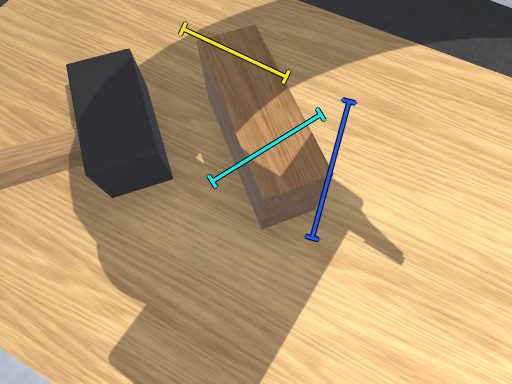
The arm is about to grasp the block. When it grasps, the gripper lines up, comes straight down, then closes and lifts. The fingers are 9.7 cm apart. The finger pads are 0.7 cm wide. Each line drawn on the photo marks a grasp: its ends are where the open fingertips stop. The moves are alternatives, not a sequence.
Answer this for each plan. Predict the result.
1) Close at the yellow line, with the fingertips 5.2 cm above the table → It slips out as the fingers close.
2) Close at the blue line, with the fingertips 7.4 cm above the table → The fingers miss it, and close on air.
